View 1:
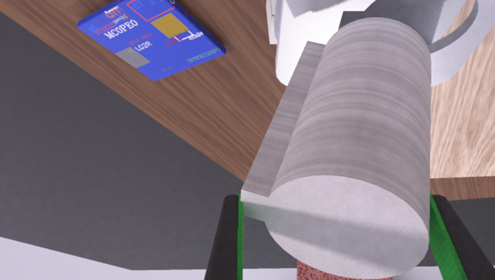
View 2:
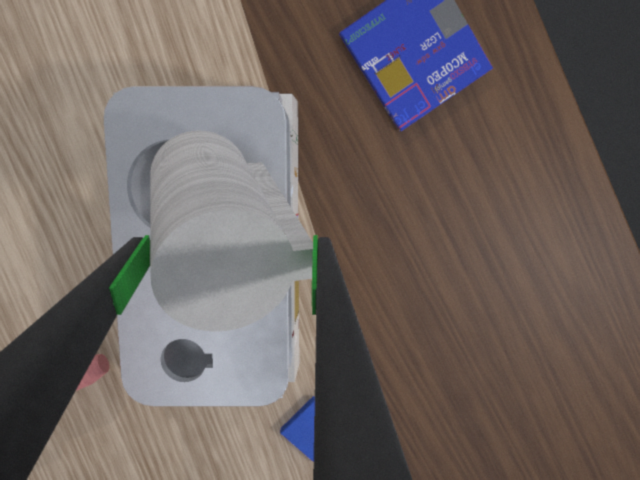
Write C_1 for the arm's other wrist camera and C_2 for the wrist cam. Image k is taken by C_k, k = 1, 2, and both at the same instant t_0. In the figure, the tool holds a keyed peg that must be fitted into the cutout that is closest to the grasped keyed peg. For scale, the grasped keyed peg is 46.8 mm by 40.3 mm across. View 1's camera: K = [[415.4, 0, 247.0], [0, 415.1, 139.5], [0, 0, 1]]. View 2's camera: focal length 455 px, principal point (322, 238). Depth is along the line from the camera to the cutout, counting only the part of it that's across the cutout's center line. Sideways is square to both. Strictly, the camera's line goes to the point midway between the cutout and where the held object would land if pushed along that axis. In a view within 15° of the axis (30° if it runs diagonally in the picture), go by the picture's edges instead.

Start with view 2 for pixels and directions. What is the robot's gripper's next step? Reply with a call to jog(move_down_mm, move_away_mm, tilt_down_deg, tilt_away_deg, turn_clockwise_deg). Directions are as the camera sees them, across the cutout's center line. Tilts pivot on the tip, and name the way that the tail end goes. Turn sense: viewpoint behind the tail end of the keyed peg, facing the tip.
jog(3.8, 16.7, -21, 18, 0)
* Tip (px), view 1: (373, 67)
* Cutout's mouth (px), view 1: (413, 24)
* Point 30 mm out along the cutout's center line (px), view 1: (428, 90)
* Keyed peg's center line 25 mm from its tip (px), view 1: (365, 106)
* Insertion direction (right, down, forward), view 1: [0.00, -0.90, 0.44]
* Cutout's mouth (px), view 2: (175, 188)
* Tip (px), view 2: (200, 177)
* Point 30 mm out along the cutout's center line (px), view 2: (151, 191)
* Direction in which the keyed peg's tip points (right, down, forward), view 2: [-0.31, -0.46, 0.83]
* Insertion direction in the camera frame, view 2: [0.00, -0.15, 0.99]
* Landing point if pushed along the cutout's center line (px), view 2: (210, 176)
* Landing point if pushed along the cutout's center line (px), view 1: (368, 34)
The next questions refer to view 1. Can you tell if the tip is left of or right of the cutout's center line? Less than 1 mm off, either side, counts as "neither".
Left
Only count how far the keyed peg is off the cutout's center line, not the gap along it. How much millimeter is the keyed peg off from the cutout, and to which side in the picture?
17 mm to the left
